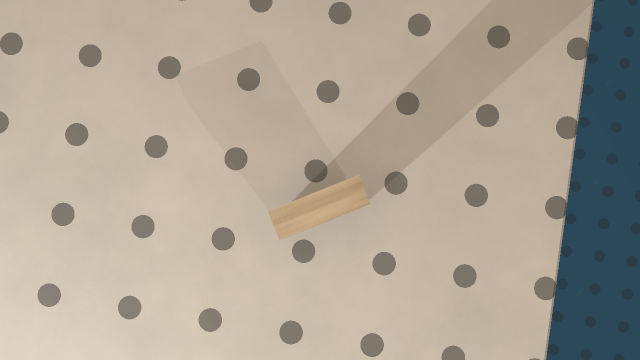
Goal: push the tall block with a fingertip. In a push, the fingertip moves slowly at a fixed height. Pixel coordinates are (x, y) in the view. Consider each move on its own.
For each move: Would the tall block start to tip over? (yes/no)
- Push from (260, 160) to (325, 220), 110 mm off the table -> yes
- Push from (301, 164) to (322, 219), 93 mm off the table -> yes
